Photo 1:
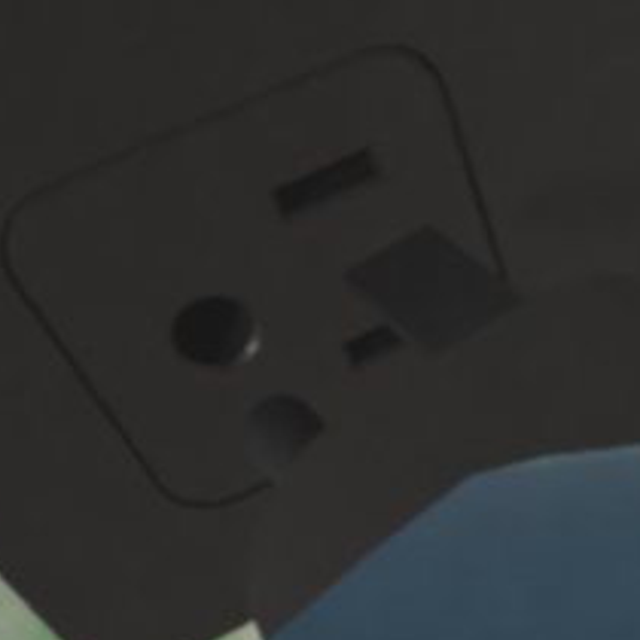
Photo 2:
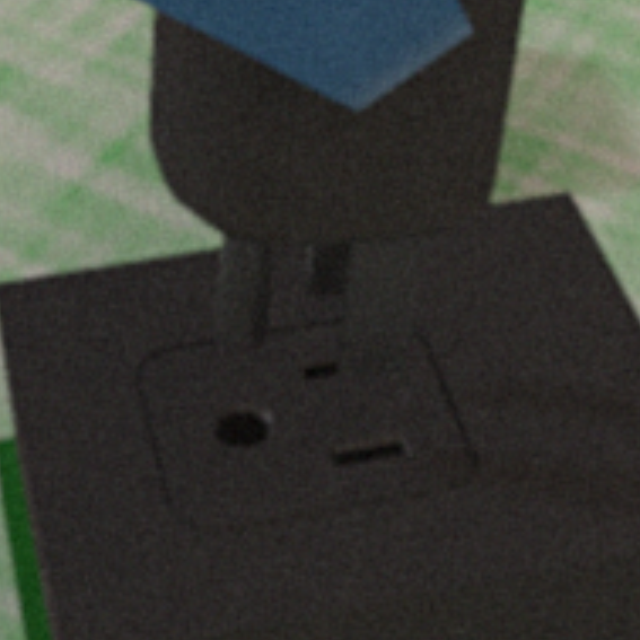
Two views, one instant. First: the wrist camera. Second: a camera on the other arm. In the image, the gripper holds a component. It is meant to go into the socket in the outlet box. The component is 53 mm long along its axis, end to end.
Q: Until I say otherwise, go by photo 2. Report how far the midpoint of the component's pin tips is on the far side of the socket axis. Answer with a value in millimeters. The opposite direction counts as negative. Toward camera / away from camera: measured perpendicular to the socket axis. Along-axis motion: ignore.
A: 0.0
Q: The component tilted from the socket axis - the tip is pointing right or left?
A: Left
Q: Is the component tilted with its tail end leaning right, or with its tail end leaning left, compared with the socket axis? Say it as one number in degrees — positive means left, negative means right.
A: -6
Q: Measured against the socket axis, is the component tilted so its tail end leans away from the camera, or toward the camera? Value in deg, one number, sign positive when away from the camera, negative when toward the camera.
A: 4
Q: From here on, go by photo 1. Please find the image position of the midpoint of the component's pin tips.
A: (354, 378)
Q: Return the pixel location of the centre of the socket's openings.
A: (295, 297)
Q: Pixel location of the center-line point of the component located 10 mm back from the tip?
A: (433, 453)
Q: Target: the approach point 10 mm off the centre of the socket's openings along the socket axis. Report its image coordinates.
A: (351, 377)
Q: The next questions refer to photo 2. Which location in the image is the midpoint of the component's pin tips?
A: (301, 335)
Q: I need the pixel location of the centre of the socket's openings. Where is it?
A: (302, 416)
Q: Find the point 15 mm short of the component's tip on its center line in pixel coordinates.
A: (315, 200)
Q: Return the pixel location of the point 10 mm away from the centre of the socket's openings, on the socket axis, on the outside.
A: (299, 337)
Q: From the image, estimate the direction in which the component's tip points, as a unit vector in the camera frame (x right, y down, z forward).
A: [-0.08, 0.81, 0.58]
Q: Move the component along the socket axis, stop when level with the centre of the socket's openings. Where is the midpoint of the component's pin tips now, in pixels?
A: (303, 415)
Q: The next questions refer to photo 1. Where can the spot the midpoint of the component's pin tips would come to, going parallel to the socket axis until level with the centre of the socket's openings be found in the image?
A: (297, 296)
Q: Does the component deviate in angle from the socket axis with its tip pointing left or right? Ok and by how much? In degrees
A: 7° left
